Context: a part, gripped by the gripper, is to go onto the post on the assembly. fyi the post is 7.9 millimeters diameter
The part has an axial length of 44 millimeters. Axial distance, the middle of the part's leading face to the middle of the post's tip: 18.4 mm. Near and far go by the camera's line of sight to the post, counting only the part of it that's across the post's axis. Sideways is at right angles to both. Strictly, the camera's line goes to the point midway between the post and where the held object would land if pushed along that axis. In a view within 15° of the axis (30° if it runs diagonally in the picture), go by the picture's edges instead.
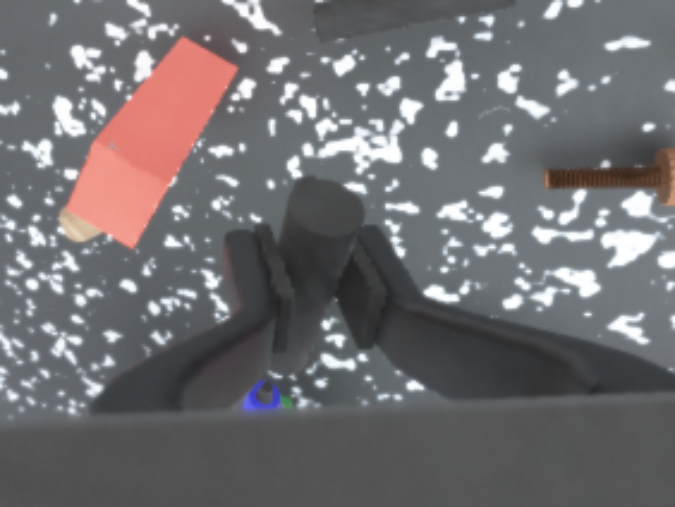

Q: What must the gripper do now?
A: It's lined up and straight, so guide it straight on.
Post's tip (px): (267, 386)
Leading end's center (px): (280, 350)
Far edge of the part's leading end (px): (288, 328)
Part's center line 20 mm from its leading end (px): (297, 296)
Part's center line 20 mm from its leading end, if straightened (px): (298, 299)
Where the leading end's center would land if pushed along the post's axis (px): (267, 386)
